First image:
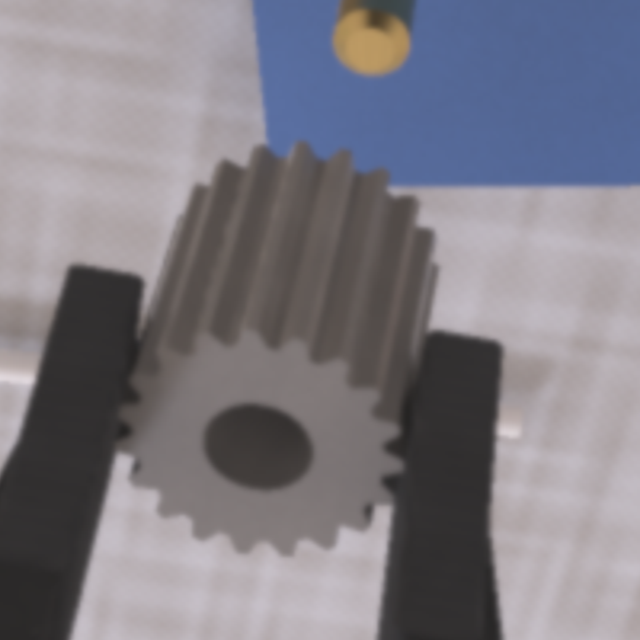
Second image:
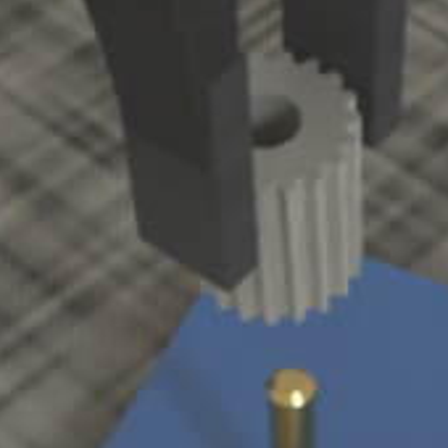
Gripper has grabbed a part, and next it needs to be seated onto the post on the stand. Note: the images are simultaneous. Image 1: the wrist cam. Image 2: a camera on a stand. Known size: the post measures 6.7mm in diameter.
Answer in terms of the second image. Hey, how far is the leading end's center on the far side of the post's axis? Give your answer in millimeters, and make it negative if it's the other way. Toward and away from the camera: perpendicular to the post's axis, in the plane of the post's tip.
-2.1
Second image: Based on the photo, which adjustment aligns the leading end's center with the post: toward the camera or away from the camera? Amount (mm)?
2.1 mm away
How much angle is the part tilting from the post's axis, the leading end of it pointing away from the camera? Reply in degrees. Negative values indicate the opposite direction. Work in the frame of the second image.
2
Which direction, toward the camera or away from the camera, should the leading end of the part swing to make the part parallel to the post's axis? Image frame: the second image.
Toward
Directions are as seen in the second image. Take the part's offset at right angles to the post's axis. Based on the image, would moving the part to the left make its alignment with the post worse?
Yes
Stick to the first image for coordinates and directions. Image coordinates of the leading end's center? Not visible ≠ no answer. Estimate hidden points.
x=307, y=253
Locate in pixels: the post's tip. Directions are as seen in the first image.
x=370, y=50
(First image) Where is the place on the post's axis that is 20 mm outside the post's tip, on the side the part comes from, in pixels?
x=348, y=181
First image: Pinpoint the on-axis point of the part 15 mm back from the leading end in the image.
x=277, y=371
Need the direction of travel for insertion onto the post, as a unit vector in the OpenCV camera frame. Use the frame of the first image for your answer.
[0.09, -0.63, 0.77]
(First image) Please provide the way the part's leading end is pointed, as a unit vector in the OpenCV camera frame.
[0.14, -0.62, 0.77]
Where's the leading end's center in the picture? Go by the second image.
x=277, y=255
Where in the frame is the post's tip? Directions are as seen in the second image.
x=290, y=381
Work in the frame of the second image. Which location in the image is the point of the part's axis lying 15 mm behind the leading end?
x=270, y=174
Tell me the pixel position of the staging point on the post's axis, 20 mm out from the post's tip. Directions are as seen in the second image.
x=287, y=291
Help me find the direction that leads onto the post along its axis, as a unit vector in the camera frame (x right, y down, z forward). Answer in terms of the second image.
[0.04, 0.53, 0.85]
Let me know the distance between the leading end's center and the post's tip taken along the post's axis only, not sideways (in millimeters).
29.8
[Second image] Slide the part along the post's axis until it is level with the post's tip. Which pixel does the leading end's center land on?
x=283, y=394
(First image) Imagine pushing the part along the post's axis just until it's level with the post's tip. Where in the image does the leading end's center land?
x=342, y=51
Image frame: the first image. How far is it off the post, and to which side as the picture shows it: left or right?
2.3 mm to the left
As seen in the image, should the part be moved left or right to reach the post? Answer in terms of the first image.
Right
